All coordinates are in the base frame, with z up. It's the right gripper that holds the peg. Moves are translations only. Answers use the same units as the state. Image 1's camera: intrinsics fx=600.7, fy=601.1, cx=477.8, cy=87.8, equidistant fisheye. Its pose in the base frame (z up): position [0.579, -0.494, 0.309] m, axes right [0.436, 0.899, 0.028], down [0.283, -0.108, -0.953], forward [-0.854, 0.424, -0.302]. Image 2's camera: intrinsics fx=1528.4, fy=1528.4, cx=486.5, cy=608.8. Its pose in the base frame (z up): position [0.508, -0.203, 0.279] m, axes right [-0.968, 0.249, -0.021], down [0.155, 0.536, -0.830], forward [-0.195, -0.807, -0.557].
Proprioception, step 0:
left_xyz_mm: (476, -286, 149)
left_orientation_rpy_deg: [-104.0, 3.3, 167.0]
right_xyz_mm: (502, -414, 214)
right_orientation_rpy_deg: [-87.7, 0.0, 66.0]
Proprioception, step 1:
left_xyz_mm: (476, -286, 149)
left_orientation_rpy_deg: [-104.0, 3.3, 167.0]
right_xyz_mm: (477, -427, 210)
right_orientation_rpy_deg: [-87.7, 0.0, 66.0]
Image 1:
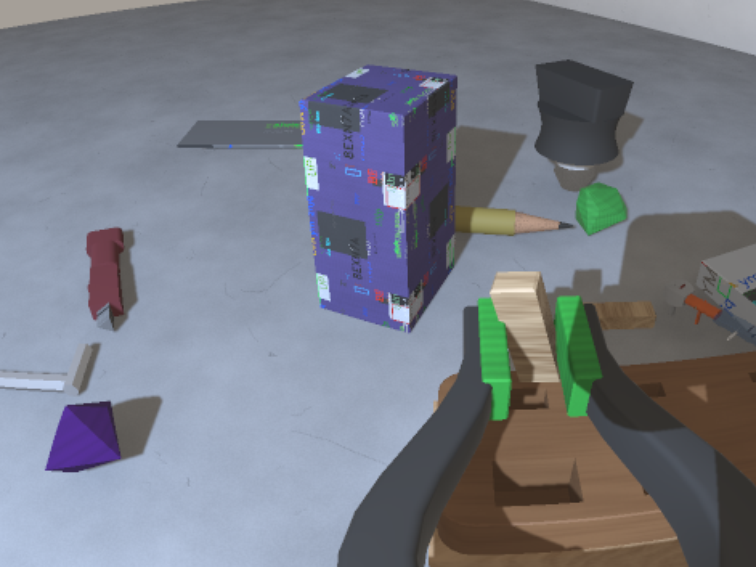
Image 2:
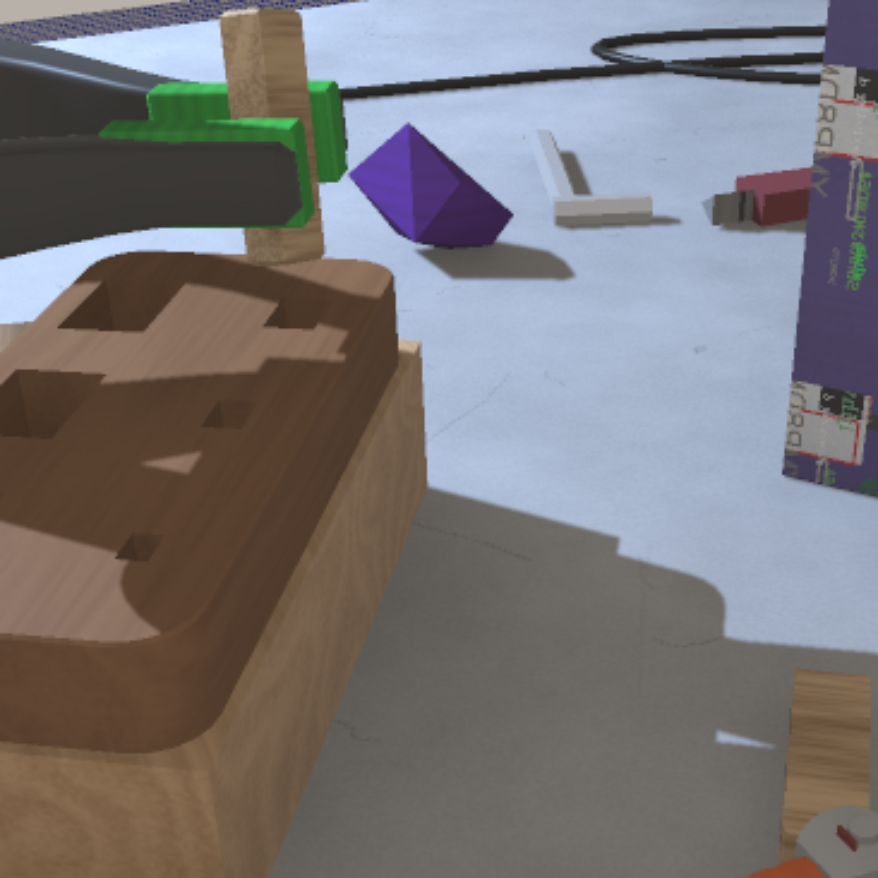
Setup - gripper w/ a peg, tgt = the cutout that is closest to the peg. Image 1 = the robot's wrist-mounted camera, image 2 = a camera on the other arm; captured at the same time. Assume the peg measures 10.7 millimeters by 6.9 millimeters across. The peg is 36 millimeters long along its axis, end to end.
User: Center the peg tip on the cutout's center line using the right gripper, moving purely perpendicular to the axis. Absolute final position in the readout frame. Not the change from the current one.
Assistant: (476, -430, 210)
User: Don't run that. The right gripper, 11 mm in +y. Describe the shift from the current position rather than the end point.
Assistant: (0, 11, 0)
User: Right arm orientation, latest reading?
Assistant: [-87.7, 0.0, 66.0]
